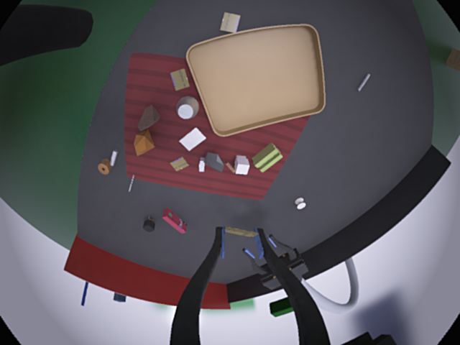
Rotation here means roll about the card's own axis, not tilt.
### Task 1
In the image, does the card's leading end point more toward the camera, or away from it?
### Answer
away
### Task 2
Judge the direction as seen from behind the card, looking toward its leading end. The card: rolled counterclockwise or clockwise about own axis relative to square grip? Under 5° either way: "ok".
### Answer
clockwise
